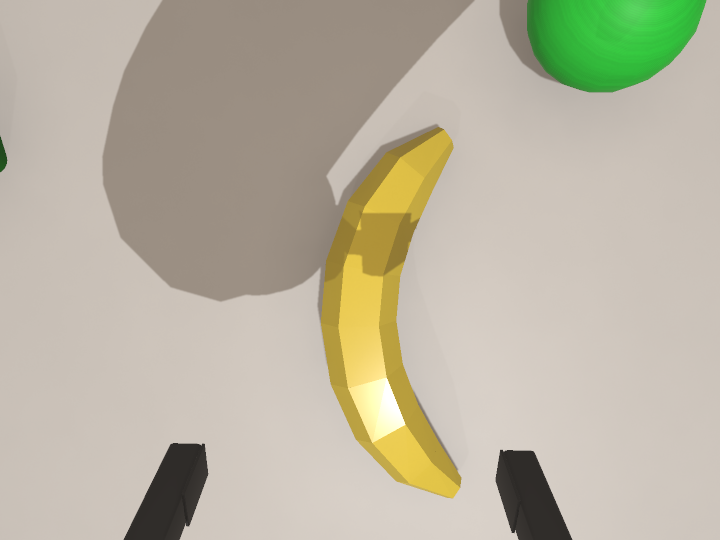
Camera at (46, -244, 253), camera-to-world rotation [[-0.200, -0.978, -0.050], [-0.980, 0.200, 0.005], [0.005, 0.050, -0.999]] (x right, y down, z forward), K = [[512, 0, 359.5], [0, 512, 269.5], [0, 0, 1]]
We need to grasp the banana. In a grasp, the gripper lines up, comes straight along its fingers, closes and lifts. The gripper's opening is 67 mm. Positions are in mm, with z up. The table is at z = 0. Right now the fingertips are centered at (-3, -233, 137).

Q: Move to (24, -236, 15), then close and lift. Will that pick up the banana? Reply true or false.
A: true
